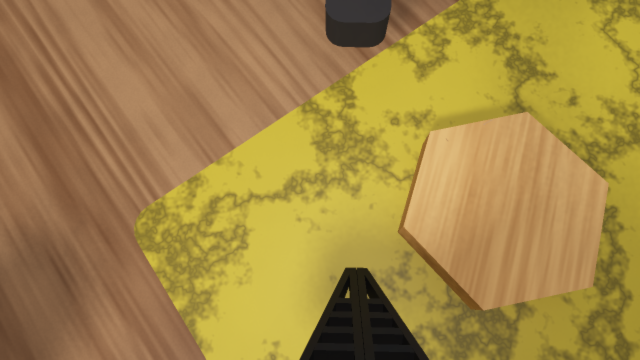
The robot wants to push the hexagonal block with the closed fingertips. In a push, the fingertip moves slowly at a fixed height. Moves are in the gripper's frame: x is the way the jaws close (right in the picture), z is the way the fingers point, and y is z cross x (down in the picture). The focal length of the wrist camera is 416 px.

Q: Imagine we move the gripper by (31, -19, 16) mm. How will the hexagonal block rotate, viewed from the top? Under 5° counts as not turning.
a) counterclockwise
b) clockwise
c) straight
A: b

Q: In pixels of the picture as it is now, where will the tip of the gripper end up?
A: (430, 211)
